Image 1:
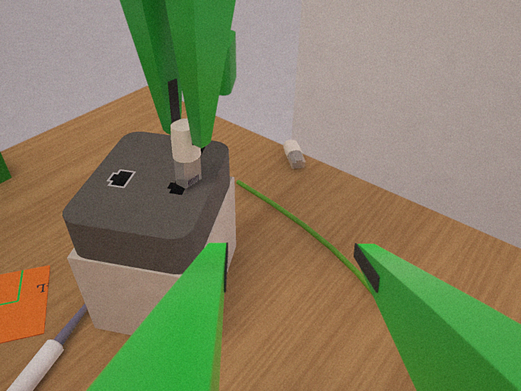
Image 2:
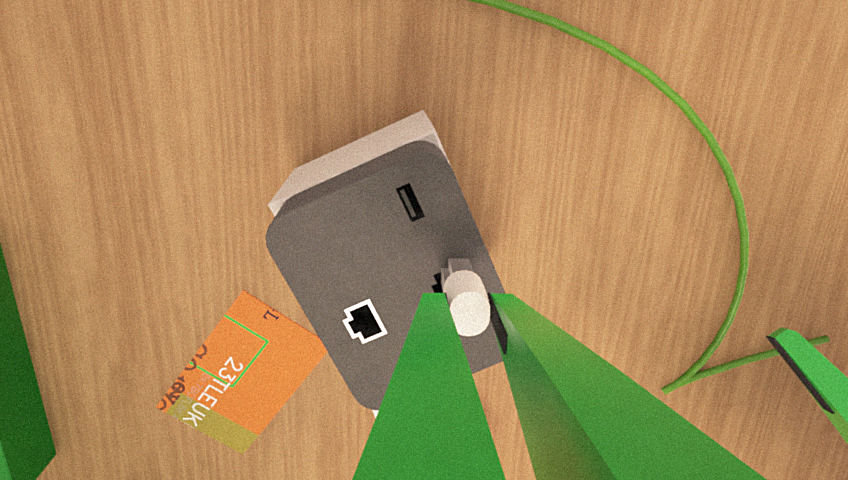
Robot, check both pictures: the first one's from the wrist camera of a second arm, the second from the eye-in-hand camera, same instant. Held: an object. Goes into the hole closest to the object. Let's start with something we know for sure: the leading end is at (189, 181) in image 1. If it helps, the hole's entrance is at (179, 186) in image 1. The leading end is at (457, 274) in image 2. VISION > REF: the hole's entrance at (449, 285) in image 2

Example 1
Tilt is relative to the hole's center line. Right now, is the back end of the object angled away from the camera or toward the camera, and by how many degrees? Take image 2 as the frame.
Toward the camera, 4 degrees
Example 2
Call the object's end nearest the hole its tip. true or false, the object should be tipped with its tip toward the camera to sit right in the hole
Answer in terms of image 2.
true
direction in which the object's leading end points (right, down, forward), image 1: [-0.03, 0.80, 0.60]
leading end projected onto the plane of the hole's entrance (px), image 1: (189, 184)
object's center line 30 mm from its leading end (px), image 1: (184, 128)
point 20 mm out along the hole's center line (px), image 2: (456, 313)
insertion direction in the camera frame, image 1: [-0.02, 0.76, 0.65]
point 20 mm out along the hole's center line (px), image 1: (175, 154)
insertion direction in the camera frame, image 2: [-0.07, -0.33, 0.94]
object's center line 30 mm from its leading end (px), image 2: (468, 311)
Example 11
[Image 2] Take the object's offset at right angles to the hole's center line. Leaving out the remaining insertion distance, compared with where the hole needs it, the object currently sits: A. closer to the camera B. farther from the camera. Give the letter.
A
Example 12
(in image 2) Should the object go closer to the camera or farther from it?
Farther
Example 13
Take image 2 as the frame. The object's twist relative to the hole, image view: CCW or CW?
CW
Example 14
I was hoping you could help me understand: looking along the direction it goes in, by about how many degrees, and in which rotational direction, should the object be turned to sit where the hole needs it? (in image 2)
25° counterclockwise
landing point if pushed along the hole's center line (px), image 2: (457, 272)
